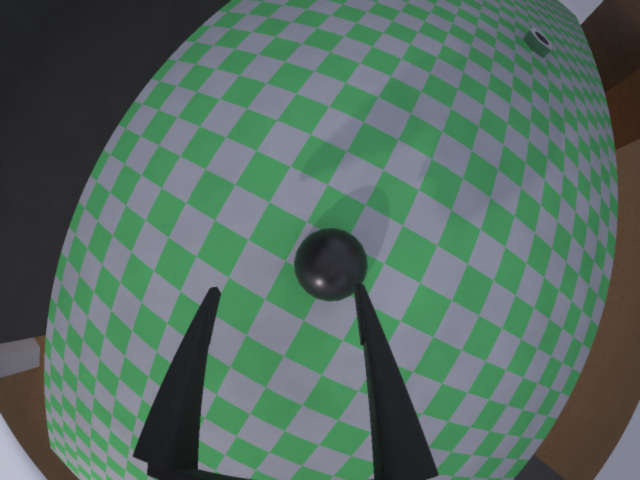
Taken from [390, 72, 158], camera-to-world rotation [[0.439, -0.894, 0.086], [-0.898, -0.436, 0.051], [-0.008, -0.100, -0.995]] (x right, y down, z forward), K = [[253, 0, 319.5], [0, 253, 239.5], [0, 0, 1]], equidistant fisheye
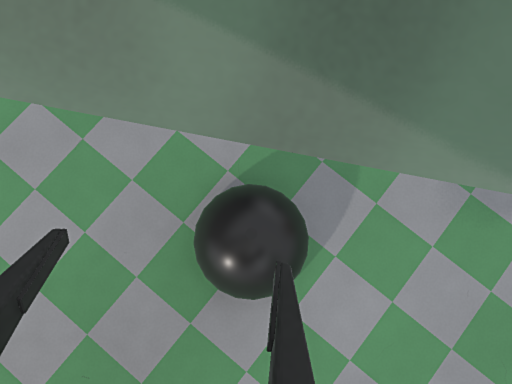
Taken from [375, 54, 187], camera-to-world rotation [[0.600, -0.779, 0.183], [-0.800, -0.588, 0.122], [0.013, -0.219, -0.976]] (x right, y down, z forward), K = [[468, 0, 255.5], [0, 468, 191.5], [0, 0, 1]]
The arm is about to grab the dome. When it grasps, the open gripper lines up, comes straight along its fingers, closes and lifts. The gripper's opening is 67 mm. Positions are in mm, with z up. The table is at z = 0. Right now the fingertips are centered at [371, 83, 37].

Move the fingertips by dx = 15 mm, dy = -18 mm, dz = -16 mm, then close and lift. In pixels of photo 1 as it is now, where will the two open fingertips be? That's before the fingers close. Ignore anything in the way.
[269, 279] and [391, 273]

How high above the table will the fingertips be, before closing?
21 mm

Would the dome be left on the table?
Yes

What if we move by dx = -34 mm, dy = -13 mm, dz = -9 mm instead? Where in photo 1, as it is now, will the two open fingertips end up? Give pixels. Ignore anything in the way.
[223, 351] and [345, 351]

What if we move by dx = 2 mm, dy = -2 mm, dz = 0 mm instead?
[223, 287] and [358, 284]

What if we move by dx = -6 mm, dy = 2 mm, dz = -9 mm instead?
[218, 295] and [343, 293]

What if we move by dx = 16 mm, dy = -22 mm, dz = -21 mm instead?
[278, 279] and [395, 274]
